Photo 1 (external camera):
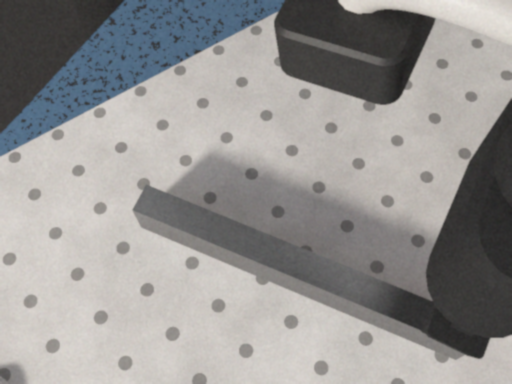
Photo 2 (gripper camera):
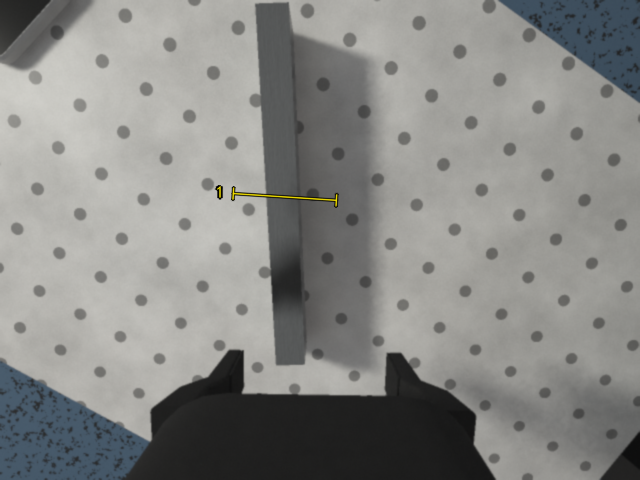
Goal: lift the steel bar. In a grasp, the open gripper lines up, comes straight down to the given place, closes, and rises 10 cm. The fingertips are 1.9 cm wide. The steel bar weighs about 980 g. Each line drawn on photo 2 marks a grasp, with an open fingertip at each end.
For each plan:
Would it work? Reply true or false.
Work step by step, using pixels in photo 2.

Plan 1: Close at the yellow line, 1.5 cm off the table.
Open fingertips: [233, 193] and [336, 200]
Way in: clear.
The fingers overlap it by 1.6 cm from their tips.
Width at the pads: 2.0 cm
Once gripped, the pads press on it about 5° from head-on.
Weight: about 980 g
Center of mass: [284, 197], 0.0 cm horizontally from the middle of where it's gripped
The pads can hold that.
Answer: true
